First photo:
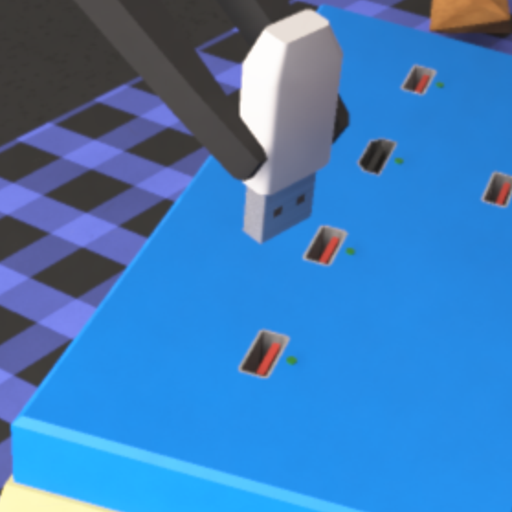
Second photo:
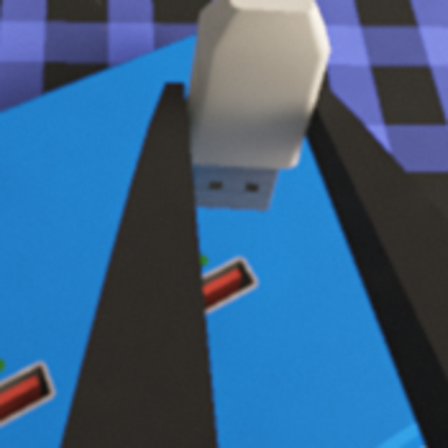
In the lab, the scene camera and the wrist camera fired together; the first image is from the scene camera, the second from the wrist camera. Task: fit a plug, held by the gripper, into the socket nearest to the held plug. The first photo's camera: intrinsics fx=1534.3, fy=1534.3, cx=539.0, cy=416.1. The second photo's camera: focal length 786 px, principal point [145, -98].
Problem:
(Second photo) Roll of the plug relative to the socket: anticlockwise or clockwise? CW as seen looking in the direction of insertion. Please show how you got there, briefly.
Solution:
Across its tip, its midline runs from [187, 194] to [266, 198]
Matched to the socket, that would run from [192, 211] to [260, 183]
So it's rolled about 27° clockwise
So: clockwise
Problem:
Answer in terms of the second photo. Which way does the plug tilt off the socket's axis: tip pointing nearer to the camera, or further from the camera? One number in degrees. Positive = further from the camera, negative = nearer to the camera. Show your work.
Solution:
If it were straight, the plug would be seen about 31° from end-on
It's seen about 36° from end-on
Its tail end leans 36 - 31 = 5° further from the camera, so its tip points nearer to the camera
So: -5
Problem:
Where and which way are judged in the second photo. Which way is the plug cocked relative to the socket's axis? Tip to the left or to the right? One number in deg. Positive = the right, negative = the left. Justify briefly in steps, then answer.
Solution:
Tip at [227, 196]
30 mm back along its center line: [258, 55]
If it were straight, that would be at [240, 68]
The difference has a component of 16.4 px to the right
At about 7.9 px/mm, that's 16.4 / 7.9 = 2.1 mm
Its tail end leans asin(2.1 / 30) = 4° that way, so its tip points to the left
So: -4
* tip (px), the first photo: [277, 224]
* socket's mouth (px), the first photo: [264, 353]
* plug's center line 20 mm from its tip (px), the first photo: [286, 131]
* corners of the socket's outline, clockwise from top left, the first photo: [262, 331], [287, 338], [266, 377], [240, 369]
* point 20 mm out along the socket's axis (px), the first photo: [273, 265]
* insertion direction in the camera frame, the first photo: [-0.19, 0.75, 0.64]
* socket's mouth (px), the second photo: [218, 287]
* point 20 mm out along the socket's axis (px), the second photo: [224, 227]
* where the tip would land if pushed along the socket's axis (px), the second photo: [218, 287]
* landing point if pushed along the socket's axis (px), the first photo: [264, 353]
